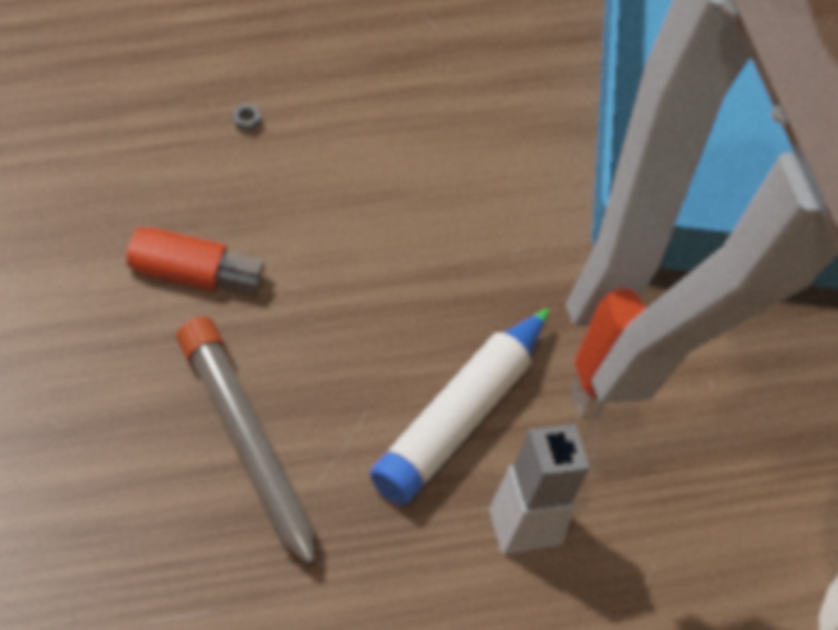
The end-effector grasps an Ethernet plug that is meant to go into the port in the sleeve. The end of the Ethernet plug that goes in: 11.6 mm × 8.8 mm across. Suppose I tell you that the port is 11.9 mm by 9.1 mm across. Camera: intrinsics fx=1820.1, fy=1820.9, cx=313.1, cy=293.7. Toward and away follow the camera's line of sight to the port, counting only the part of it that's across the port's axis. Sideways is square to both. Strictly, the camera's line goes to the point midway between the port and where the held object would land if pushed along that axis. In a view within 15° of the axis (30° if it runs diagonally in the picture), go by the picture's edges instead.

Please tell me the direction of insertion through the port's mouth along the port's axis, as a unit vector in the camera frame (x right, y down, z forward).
[-0.14, 0.58, 0.80]
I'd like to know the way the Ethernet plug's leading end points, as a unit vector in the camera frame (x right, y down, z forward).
[-0.14, 0.58, 0.80]
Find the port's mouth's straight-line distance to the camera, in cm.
58.0 cm
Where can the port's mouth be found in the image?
[559, 448]
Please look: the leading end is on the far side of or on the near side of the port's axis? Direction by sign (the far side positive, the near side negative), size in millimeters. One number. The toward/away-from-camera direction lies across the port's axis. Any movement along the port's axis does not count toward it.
0.6
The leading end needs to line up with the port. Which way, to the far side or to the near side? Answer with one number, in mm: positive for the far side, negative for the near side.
-0.6
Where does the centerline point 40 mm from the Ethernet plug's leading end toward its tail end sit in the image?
[620, 327]
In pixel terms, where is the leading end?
[584, 402]
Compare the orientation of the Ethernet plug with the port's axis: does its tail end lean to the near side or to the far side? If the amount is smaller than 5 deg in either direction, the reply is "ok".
ok
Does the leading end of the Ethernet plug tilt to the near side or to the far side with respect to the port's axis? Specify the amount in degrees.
0 deg
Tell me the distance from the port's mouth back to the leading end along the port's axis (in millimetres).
27.0 mm
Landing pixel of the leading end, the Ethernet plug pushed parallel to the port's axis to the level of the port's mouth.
[562, 448]
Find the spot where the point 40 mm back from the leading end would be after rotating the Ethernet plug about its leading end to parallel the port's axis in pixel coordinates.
[620, 327]
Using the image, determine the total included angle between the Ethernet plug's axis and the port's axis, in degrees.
0 deg
